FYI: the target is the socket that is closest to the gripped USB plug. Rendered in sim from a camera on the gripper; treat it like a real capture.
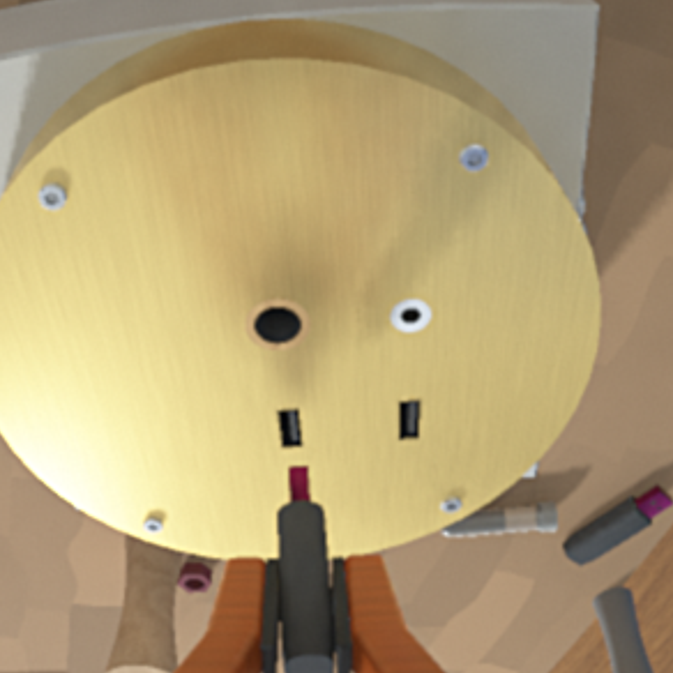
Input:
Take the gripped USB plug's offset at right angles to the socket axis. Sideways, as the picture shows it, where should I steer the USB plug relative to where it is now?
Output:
Further left
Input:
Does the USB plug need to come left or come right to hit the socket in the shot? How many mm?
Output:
Left, 1.5 mm
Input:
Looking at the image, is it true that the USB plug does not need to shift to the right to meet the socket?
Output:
Yes
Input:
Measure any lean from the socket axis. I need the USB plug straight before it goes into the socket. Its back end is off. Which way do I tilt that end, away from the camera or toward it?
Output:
Away from the camera.
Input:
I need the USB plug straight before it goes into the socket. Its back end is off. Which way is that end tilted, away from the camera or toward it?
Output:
Toward the camera.
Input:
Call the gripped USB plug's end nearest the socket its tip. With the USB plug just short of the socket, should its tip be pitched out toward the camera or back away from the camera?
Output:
Out toward the camera
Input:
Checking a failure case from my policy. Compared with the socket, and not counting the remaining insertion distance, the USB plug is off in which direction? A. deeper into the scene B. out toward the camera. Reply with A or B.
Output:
A
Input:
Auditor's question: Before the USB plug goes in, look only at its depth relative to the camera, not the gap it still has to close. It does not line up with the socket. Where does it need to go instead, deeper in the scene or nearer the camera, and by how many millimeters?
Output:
Nearer the camera, 1.5 mm
